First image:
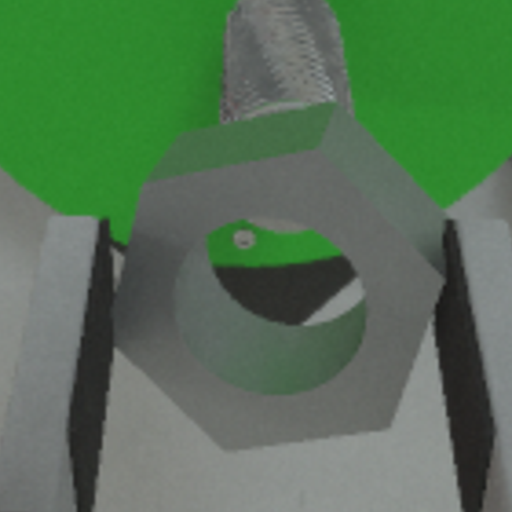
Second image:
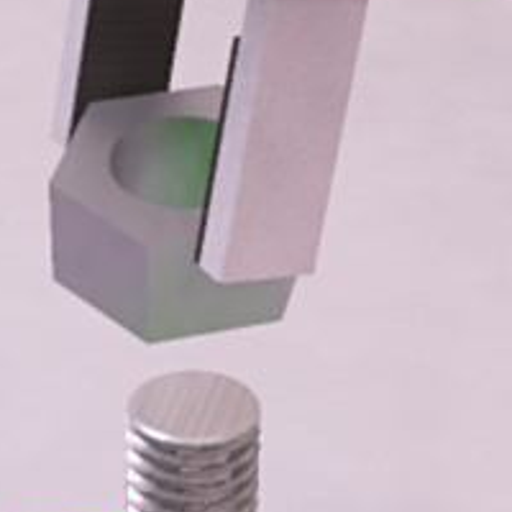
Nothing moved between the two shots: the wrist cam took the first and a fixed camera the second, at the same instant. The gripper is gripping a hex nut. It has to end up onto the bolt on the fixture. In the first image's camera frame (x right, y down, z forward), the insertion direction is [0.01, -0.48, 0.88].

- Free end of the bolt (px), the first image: (288, 170)
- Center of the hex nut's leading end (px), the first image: (292, 246)
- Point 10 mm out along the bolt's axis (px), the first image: (289, 198)
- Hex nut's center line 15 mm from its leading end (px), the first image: (275, 291)
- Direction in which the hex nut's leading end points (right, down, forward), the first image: [0.18, -0.38, 0.91]
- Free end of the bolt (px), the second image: (193, 403)
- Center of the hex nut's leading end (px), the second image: (184, 258)
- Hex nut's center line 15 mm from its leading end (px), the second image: (184, 187)
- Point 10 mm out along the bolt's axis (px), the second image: (193, 353)
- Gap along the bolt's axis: 29.1 mm
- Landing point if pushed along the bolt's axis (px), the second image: (182, 406)
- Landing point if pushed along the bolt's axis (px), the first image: (288, 158)
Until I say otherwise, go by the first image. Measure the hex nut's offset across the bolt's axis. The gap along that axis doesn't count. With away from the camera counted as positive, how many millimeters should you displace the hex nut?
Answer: 2.1 mm
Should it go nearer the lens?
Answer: No
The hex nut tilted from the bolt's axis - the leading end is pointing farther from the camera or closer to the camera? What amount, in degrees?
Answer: 6° farther
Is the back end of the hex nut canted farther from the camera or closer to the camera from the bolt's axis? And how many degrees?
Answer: 6° closer
